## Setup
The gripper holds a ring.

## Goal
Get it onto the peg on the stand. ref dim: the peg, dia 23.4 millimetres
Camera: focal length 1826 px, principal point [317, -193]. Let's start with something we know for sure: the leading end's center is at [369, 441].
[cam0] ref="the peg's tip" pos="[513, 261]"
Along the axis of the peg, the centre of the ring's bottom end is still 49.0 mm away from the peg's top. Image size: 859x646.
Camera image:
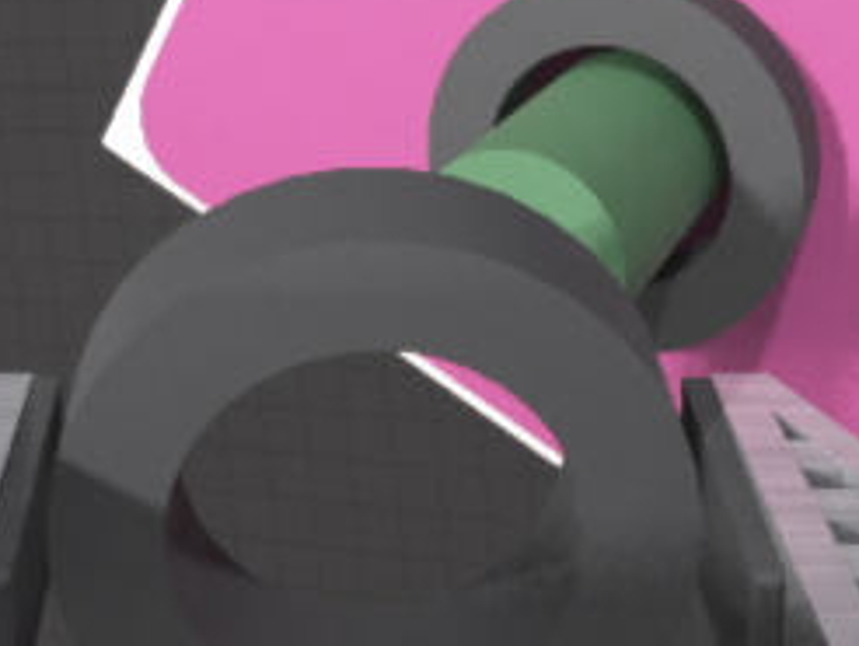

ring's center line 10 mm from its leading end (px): [373, 522]
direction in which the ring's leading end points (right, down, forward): [0.00, -0.24, 0.97]
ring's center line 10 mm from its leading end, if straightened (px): [315, 499]
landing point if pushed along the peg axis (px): [559, 241]
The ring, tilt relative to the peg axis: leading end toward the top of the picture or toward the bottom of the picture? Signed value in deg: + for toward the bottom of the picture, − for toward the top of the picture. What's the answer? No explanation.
-8
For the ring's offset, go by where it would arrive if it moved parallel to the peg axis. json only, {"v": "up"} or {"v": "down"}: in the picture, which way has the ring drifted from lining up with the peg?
{"v": "up"}
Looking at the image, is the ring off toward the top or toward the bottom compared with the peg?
It's off toward the top of the image.
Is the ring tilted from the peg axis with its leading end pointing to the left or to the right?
left
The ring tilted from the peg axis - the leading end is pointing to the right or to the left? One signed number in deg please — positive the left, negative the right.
24
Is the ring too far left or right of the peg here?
right
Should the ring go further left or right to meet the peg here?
left
